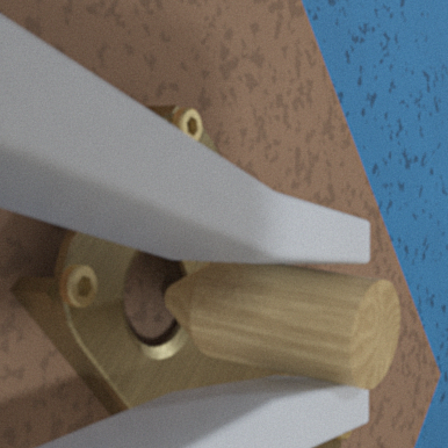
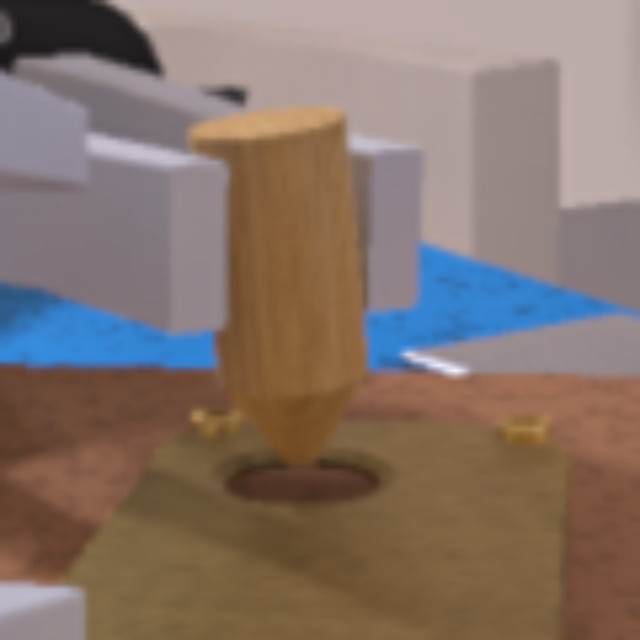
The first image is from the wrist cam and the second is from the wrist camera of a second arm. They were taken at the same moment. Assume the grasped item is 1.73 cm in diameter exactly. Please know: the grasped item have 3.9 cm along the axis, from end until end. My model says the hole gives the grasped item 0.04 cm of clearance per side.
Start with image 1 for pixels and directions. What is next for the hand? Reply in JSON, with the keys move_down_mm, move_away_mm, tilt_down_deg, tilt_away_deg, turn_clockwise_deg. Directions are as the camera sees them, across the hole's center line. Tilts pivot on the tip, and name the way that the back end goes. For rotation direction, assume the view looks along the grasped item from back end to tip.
{"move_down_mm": 0.0, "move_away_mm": 0.0, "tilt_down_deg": -5, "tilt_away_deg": 0, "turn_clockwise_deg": 0}
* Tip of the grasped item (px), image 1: (172, 296)
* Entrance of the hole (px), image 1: (163, 296)
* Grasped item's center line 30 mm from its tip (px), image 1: (323, 325)
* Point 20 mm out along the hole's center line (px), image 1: (261, 303)
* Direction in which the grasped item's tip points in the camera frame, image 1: [-0.88, -0.16, 0.44]
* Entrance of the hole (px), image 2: (302, 474)
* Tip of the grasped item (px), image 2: (302, 458)
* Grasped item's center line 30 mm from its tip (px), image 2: (275, 205)
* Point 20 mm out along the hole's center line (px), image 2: (298, 306)
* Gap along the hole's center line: 1.9 mm
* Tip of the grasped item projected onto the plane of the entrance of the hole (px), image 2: (302, 474)
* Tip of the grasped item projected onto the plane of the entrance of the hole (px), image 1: (163, 296)
